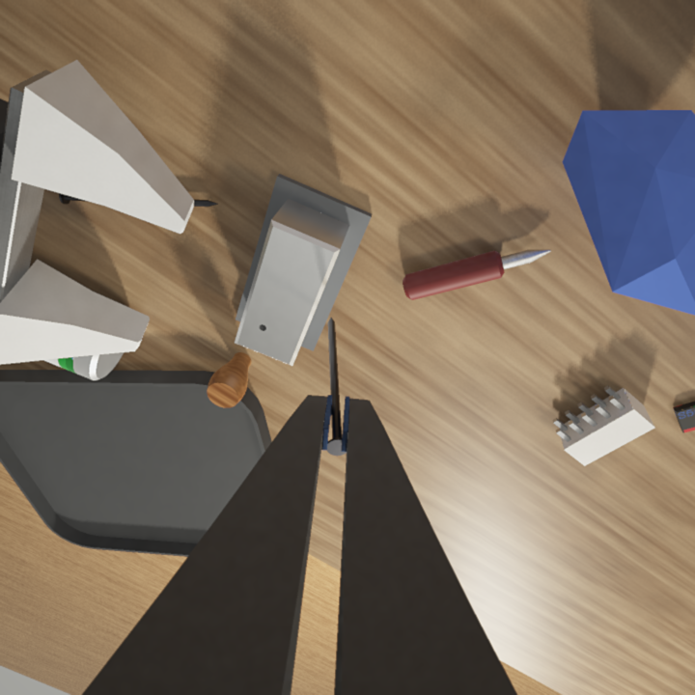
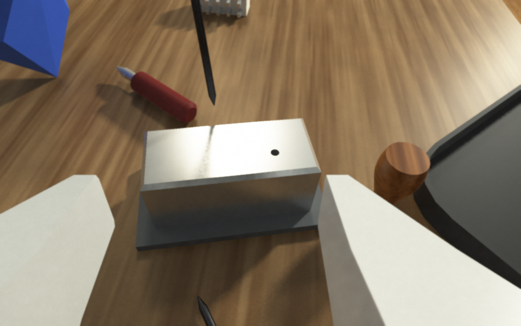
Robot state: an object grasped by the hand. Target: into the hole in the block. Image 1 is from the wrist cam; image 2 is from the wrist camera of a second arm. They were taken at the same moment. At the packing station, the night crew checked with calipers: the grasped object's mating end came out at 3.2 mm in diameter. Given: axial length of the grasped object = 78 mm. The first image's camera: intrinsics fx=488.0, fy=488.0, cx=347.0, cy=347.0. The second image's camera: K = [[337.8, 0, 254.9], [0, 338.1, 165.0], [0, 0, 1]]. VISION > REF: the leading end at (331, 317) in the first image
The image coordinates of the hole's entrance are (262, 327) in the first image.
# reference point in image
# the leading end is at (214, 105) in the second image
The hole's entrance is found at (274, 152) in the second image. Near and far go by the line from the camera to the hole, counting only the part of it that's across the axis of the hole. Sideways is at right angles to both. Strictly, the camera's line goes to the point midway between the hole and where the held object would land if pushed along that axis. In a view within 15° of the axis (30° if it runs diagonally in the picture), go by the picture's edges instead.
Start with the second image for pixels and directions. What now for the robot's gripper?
Swing the object's back end 5.9° right and 10.1° towards the camera, pivoting on its leading end. Shift the object 25 mm right and 24 mm towards the camera. Then push it straight in.
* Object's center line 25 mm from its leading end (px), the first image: (332, 349)
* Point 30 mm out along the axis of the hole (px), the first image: (241, 366)
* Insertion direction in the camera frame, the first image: [0.15, -0.56, 0.81]
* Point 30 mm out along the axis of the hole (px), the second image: (281, 90)
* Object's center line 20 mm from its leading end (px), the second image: (206, 60)
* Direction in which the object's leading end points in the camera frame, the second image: [0.08, 0.75, 0.65]
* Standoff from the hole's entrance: 3 mm
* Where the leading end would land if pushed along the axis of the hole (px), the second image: (214, 110)
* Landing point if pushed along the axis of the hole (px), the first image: (332, 314)
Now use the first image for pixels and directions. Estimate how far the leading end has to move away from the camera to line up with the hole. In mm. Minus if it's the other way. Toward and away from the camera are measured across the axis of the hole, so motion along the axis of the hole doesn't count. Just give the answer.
+23
